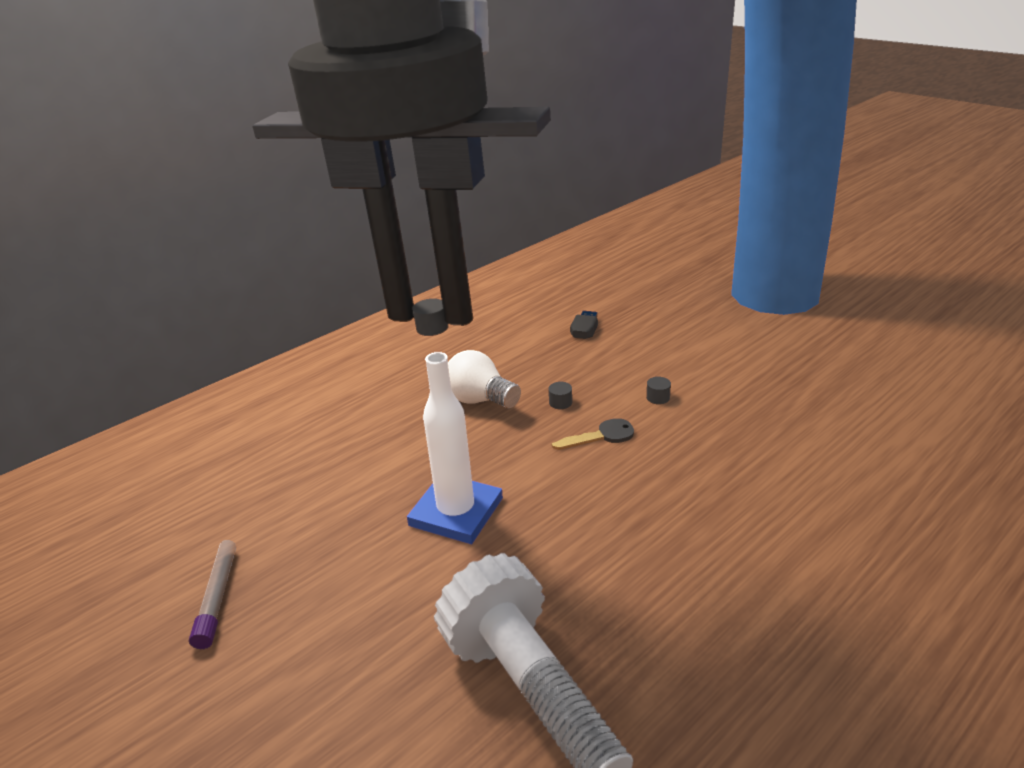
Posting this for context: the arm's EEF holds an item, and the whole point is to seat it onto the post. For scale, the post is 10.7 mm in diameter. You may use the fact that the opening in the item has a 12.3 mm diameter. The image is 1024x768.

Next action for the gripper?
It's lined up and straight, so slide it straight on.

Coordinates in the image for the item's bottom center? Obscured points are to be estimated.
(432, 328)

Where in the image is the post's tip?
(436, 357)

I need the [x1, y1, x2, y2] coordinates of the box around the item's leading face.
[416, 320, 448, 336]

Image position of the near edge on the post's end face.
(437, 363)

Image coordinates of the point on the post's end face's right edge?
(447, 356)

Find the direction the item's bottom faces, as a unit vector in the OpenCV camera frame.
[0.09, 0.84, 0.54]

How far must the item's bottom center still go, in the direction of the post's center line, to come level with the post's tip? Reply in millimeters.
16.6 mm

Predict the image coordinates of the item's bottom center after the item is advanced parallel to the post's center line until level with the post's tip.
(436, 357)
